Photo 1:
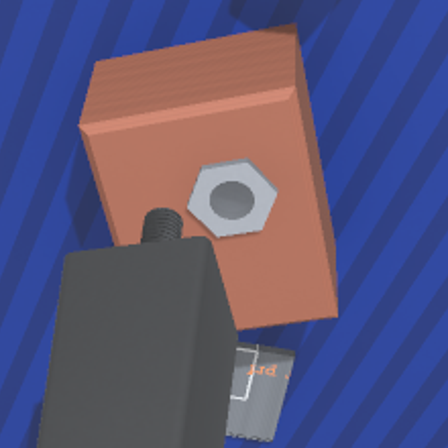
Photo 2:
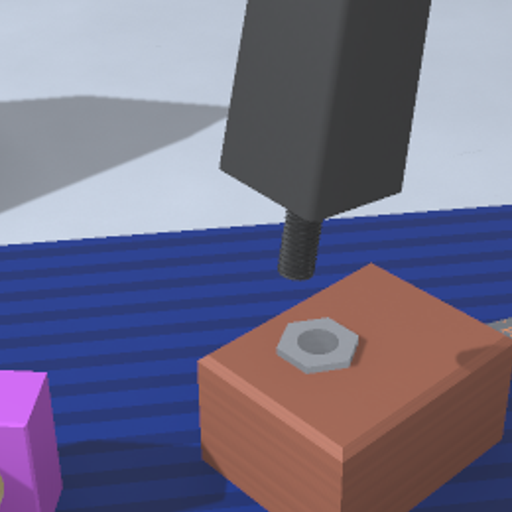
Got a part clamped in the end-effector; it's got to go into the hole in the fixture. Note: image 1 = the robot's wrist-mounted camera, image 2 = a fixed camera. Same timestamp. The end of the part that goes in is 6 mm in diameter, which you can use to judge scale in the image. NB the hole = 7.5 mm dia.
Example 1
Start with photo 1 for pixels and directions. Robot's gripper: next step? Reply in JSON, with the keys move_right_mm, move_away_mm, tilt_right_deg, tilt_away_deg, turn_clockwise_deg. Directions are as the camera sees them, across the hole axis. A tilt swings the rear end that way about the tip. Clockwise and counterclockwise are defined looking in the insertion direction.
{"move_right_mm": 10.2, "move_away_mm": 10.0, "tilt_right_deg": 0, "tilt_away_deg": -8, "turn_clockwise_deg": 0}
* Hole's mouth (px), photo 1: (231, 200)
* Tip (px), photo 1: (163, 221)
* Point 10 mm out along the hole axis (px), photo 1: (229, 233)
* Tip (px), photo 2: (295, 272)
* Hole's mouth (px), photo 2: (317, 341)
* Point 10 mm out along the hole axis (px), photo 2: (319, 295)
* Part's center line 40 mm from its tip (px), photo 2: (335, 27)
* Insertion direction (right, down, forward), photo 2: [0.01, 0.85, 0.53]
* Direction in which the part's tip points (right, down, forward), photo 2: [-0.12, 0.87, 0.47]
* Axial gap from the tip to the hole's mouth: 24.1 mm
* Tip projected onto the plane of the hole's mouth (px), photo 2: (293, 391)
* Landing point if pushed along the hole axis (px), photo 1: (175, 141)
